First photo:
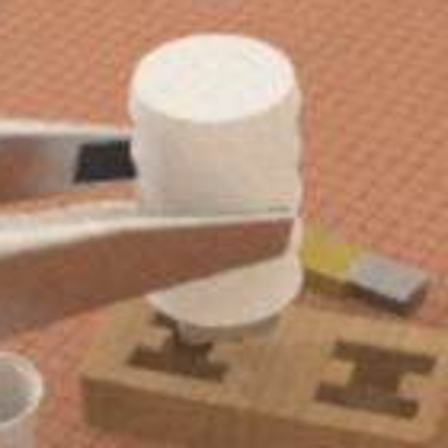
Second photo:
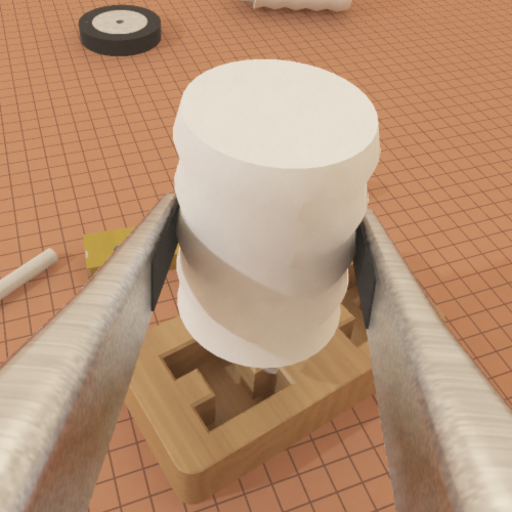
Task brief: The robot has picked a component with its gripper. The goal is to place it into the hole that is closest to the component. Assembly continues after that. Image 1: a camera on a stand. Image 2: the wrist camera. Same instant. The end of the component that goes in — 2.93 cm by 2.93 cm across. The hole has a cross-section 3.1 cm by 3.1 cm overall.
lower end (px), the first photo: (222, 317)
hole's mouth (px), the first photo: (188, 342)
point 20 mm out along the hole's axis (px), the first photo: (186, 291)
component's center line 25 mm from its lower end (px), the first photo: (220, 252)
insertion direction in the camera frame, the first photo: [0.08, 0.83, 0.55]
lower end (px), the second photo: (255, 331)
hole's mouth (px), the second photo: (226, 369)
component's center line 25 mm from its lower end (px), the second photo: (260, 280)
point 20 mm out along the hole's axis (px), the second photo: (227, 331)
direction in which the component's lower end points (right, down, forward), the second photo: [-0.06, 0.75, 0.66]
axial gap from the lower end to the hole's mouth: 1.2 cm
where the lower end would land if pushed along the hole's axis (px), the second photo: (253, 353)
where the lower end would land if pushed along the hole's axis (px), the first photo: (223, 348)

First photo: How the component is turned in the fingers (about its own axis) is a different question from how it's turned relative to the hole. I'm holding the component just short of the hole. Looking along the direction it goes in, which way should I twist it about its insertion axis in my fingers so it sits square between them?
Counterclockwise

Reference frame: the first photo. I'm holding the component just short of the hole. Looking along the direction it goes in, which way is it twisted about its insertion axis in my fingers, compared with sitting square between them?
Clockwise

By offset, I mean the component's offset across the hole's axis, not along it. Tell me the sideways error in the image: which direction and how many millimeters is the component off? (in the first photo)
Right, 11 mm

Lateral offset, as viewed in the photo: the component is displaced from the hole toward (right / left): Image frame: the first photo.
Right

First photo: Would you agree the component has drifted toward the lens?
Yes

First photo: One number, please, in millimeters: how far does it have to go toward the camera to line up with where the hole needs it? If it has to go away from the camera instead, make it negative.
-3 mm

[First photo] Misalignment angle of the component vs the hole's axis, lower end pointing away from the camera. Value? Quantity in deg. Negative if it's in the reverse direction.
1

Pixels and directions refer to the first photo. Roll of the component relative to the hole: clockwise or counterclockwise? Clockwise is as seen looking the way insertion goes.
counterclockwise

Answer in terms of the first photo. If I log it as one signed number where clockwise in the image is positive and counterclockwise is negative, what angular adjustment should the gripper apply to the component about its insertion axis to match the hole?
26°

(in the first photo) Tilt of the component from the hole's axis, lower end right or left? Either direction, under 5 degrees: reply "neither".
neither

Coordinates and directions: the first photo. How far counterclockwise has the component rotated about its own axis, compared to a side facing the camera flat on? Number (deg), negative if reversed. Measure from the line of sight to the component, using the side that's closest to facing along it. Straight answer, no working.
7

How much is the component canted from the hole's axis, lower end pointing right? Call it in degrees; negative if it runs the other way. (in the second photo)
-1
